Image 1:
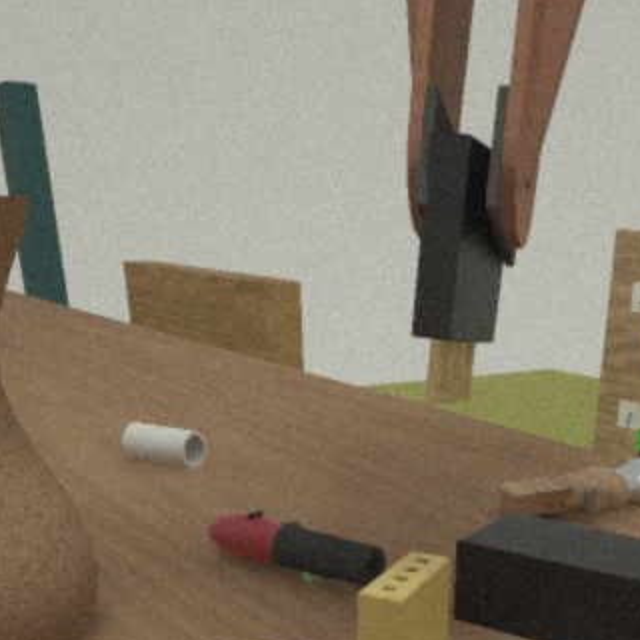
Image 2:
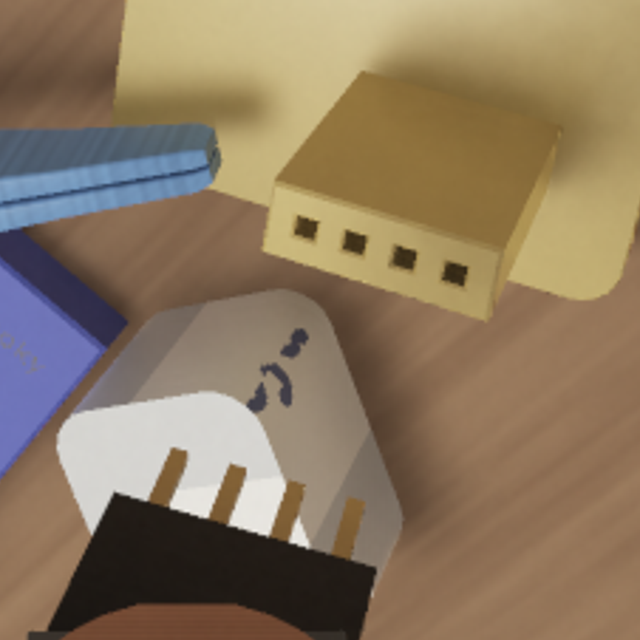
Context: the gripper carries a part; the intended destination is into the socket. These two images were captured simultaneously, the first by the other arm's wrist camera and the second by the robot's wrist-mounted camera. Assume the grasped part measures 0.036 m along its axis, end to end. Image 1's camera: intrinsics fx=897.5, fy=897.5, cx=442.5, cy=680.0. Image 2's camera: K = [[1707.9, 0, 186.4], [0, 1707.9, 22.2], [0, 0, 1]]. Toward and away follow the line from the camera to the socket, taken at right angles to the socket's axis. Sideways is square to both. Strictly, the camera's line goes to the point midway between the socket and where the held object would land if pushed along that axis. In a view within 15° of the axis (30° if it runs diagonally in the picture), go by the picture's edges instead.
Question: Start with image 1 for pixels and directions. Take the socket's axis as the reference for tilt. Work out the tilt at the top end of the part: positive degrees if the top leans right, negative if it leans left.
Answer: +5°
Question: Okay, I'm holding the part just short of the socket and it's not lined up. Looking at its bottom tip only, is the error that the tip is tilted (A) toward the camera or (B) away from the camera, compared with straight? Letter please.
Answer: A
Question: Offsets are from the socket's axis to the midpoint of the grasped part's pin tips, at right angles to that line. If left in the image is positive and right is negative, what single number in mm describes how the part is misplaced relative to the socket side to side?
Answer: -6.4 mm
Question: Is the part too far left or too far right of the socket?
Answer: right
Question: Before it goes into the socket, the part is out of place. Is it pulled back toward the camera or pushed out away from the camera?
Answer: Pulled back
